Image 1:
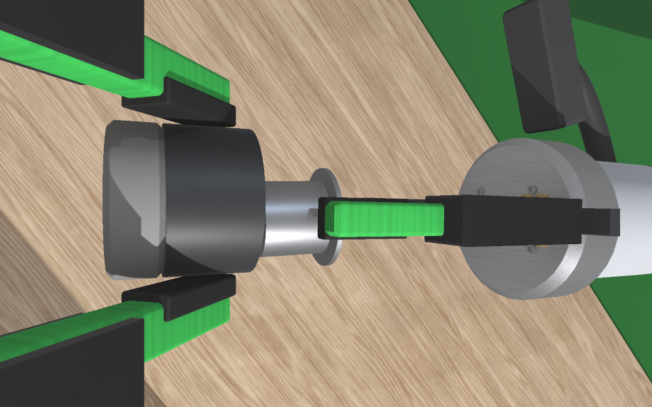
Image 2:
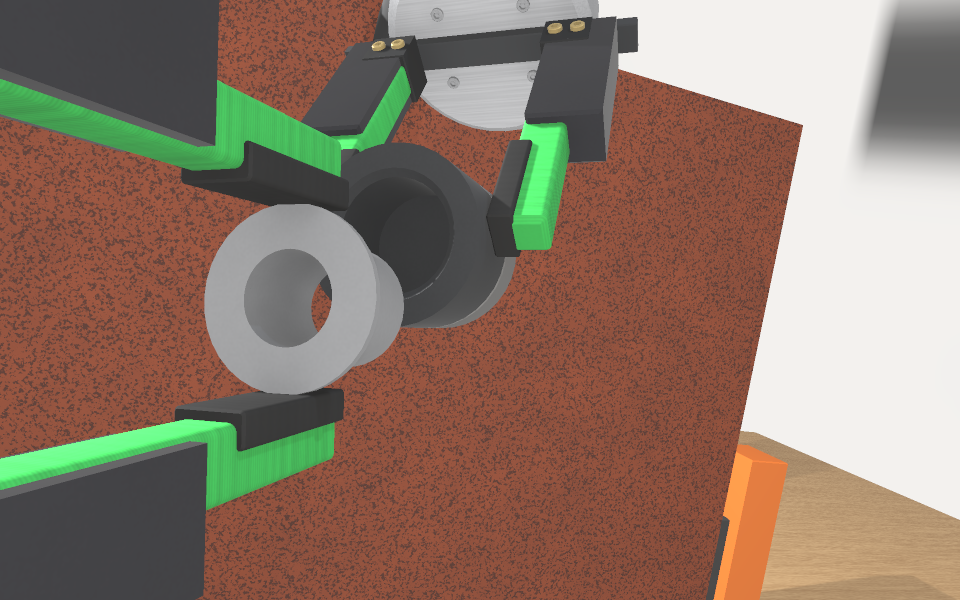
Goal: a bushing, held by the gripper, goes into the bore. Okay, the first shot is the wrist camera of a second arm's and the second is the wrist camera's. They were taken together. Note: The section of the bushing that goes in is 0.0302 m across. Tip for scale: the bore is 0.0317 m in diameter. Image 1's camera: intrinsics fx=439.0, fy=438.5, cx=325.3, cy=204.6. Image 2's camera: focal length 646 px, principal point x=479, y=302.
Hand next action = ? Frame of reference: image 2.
Tilt the bushing's back end 2 degrees toward the bottom of the picture, pivoting on its leading end. Shift the bushing 20.8 mm toward the top of the picture and 3.4 mm to the near side. Then push it straight in.
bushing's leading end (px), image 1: x=257, y=219
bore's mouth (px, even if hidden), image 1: x=246, y=200
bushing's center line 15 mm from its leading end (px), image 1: x=293, y=217
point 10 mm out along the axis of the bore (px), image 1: x=274, y=200
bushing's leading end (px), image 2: x=348, y=307
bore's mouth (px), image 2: x=390, y=234
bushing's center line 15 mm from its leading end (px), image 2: x=319, y=302
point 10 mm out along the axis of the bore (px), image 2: x=374, y=228
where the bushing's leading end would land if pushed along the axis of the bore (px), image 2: x=363, y=308
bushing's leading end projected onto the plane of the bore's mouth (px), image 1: x=235, y=219
